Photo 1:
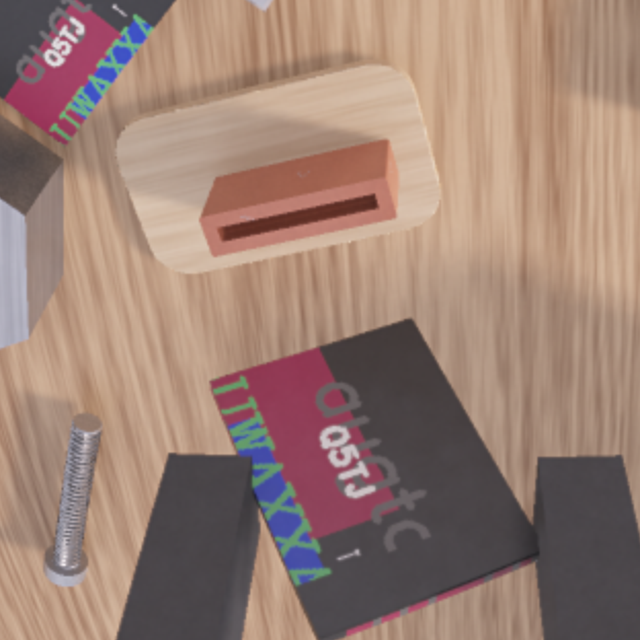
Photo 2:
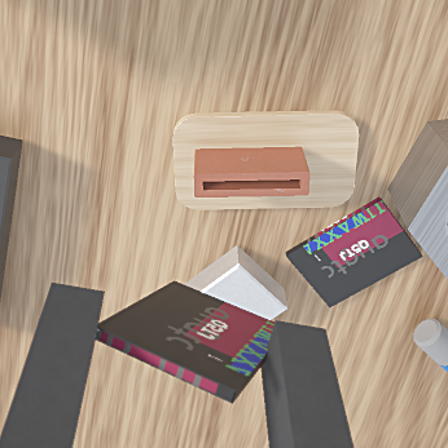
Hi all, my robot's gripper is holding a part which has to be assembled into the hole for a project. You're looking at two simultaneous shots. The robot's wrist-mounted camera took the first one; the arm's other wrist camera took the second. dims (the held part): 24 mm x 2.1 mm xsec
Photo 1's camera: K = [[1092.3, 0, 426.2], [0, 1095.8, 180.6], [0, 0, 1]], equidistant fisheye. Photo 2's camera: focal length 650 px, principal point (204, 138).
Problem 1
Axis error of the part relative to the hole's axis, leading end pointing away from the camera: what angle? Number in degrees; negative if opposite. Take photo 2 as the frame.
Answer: 27
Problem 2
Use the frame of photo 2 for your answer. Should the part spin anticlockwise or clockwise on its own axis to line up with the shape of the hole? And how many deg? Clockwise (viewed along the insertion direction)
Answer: anticlockwise, 14°
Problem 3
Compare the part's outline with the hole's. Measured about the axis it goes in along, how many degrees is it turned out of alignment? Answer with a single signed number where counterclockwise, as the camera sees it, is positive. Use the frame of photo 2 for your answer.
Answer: -14 degrees
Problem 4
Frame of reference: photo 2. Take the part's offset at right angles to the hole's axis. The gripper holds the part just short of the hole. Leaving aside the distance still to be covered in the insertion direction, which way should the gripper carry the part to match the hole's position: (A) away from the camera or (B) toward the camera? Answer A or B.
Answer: B
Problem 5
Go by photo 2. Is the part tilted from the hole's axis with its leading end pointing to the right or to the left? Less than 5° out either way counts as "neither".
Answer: right
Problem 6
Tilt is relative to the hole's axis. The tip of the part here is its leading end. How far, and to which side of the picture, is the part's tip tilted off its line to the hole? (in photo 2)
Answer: 18° to the right
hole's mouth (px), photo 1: (296, 218)
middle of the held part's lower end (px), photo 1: (312, 353)
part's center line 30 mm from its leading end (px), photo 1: (426, 582)
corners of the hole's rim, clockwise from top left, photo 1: (216, 227), (375, 193), (379, 208), (221, 242)
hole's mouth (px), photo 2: (251, 184)
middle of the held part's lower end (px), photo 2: (227, 307)
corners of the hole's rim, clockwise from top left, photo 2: (202, 181), (301, 179), (300, 188), (203, 190)
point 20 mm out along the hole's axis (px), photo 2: (257, 229)
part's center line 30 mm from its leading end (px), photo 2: (165, 359)
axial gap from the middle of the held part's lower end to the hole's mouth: 41.5 mm
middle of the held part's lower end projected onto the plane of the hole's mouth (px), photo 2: (222, 197)
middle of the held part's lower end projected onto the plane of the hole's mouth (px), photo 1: (338, 187)
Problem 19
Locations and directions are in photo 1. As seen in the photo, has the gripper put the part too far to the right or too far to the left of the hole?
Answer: It has put it too far to the right.
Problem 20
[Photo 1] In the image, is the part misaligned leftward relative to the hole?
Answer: No
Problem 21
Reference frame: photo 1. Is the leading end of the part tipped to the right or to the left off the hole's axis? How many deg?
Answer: left, 29°
